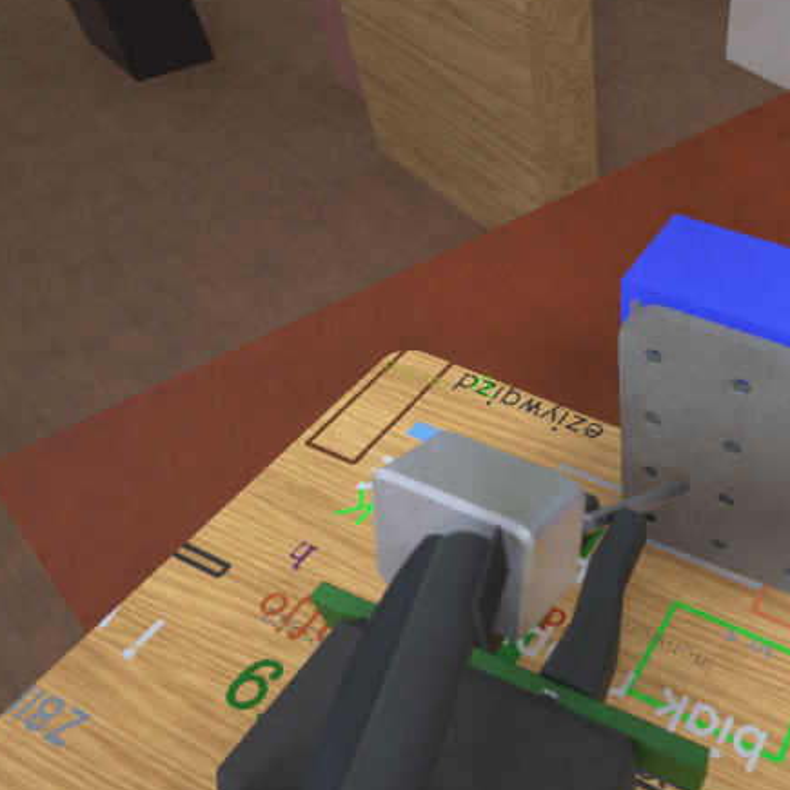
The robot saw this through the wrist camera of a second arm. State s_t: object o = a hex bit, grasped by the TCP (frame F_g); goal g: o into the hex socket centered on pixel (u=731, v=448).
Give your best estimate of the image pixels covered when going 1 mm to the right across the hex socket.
2.9

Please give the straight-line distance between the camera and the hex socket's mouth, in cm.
28.6 cm

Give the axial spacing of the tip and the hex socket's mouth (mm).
13 mm

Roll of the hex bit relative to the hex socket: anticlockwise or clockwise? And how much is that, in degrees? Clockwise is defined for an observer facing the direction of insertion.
Unclear from this view: somewhere between 8 degrees clockwise and 29 degrees anticlockwise. A closer look or another angle would help.

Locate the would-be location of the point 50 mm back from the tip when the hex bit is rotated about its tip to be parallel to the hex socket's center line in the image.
[619, 598]

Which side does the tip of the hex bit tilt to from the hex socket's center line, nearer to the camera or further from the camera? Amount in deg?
Further, 26 degrees

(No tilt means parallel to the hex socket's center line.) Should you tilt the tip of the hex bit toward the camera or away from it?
toward

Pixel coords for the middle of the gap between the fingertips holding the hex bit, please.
[610, 515]

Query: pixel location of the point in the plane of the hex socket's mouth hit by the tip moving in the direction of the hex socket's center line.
[698, 461]

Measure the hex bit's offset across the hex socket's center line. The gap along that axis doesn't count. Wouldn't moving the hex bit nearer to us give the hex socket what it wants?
Yes

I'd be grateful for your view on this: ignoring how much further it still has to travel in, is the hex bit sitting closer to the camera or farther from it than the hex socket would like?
farther

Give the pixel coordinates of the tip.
[683, 487]

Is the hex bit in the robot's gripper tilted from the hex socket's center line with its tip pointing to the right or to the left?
Right

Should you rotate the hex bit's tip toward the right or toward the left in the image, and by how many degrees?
Toward the left, 21°

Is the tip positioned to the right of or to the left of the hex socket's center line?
Left

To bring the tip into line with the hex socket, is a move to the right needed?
Yes

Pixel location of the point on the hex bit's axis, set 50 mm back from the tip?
[595, 521]
